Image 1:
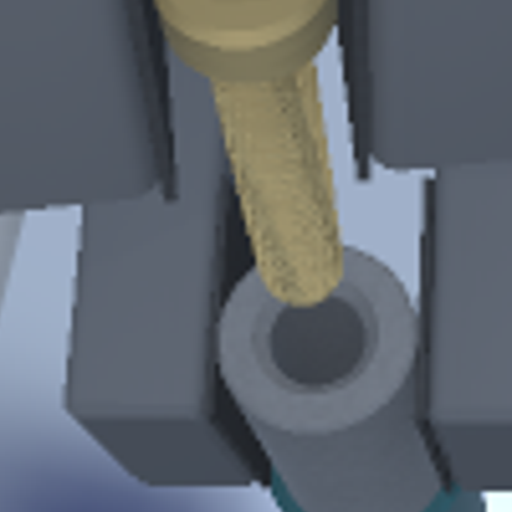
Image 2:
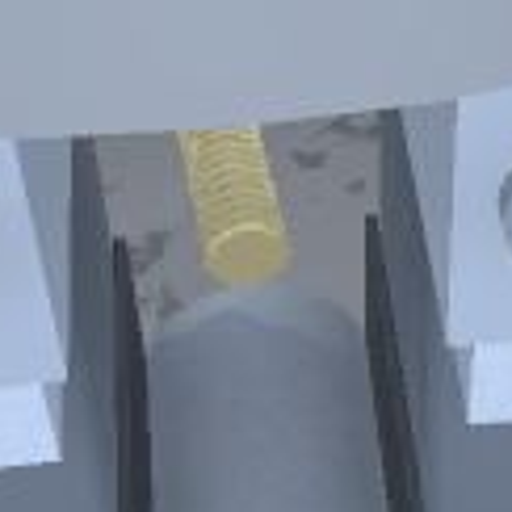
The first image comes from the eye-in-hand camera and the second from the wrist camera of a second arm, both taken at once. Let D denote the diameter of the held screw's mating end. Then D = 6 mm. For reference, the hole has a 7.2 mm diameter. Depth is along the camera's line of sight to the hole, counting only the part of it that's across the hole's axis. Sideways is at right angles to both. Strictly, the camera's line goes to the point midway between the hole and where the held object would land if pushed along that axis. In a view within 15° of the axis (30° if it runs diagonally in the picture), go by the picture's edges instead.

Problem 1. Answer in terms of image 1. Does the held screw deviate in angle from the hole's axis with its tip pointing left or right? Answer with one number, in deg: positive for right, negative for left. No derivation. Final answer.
-4
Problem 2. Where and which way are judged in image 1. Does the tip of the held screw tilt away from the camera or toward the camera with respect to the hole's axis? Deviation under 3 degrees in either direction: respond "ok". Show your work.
Tip at (302, 267)
30 mm back along its center line: (263, 76)
If it were straight, that would be at (216, 60)
The difference has a component of 31.8 px toward the camera
At about 15.39 px/mm, that's 31.8 / 15.39 = 2.1 mm
Its rear end leans asin(2.1 / 30) = 4° that way, so its tip points away from the camera
Answer: away
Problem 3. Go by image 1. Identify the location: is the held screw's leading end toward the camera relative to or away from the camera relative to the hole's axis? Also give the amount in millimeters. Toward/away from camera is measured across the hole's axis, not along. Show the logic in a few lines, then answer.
Image 1: tip at (302, 267), hole at (315, 334)
Image 2: tip at (248, 258), hole at (256, 354)
Let g be the gap along the axis, d the offset away from image 1's camera, and s the offset to the right in image 1
s ≈ 1.0 mm
In image 1 it looks 4.6 mm out along the axis: 0.39 g + 0.92 d - 0.01 s = 4.6
In image 2 it looks 6.7 mm out along the axis: 0.77 g + 0.58 d + 0.27 s = 6.7
Solving: g = 6.7 mm, d = 2.2 mm
Answer: 2.2 mm away
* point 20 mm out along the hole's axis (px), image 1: (266, 221)
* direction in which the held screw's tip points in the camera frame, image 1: [0.07, 0.31, 0.95]
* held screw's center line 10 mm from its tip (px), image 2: (227, 166)
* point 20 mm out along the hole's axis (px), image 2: (238, 155)
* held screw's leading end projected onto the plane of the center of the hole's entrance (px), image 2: (254, 331)
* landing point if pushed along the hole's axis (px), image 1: (316, 302)
